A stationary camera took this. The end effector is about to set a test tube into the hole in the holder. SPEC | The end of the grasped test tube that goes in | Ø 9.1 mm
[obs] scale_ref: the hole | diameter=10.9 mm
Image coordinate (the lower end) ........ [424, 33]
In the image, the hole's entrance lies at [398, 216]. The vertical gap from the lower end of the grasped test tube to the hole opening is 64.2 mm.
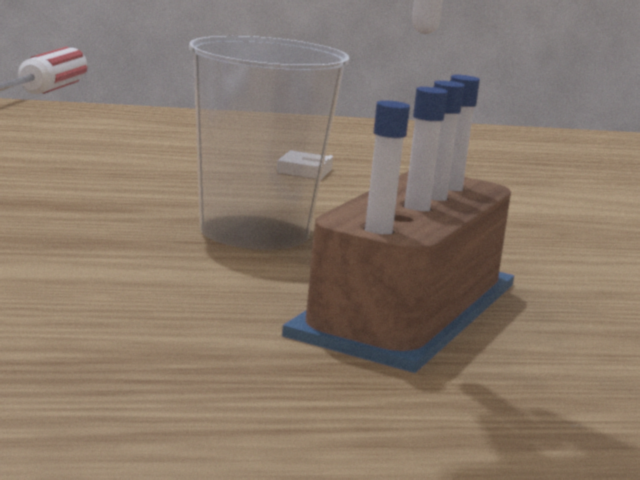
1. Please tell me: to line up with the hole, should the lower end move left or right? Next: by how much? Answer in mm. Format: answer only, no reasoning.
left, 1.1 mm
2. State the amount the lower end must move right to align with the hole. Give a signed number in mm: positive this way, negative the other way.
-1.1
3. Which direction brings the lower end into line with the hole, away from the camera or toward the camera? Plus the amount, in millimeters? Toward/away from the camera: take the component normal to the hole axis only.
away, 5.9 mm
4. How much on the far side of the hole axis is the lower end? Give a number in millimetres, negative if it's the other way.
-5.9
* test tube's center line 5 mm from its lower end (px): [426, 18]
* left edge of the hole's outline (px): [383, 214]
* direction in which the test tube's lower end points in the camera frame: [-0.09, 0.95, 0.31]
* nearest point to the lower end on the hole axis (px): [421, 30]
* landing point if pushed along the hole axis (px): [401, 221]
